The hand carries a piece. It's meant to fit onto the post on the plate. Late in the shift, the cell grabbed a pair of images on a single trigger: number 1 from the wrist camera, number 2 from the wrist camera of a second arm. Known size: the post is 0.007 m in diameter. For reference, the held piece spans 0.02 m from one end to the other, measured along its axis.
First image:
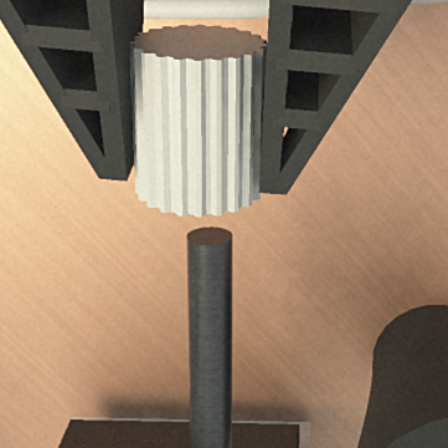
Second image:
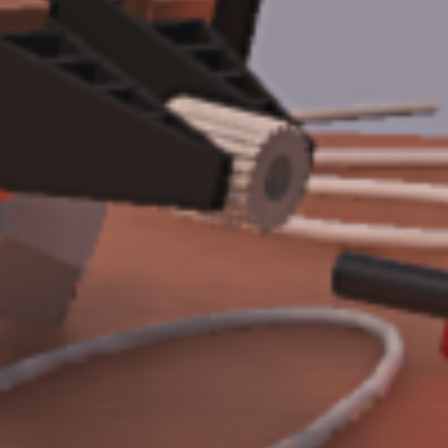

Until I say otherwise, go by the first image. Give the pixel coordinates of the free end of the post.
(209, 235)
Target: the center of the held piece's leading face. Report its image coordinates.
(200, 187)
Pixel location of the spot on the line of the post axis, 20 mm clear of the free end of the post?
(209, 108)
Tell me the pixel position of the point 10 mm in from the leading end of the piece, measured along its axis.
(199, 116)
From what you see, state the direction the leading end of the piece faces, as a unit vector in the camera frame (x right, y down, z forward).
[-0.05, 0.92, 0.39]
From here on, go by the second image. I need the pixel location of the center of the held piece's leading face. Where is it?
(278, 178)
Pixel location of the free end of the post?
(343, 274)
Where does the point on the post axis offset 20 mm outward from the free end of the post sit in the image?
(231, 251)
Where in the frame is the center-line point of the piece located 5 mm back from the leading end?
(251, 171)
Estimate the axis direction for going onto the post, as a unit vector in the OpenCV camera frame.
[0.81, 0.09, -0.58]
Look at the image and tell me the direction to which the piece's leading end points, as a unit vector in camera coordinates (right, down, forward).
[0.79, 0.17, -0.58]
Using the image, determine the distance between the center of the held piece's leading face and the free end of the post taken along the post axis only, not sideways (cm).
1.24
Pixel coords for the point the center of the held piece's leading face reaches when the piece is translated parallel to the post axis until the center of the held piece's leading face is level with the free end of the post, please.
(349, 191)
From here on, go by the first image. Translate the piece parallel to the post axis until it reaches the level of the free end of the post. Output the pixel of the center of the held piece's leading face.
(201, 272)
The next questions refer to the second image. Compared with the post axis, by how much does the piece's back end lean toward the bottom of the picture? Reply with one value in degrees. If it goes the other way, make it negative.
-5
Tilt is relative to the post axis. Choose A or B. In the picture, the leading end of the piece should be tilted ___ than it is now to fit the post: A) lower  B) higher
B
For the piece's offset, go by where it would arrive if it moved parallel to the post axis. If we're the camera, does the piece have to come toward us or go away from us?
away from us
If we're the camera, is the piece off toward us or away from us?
toward us
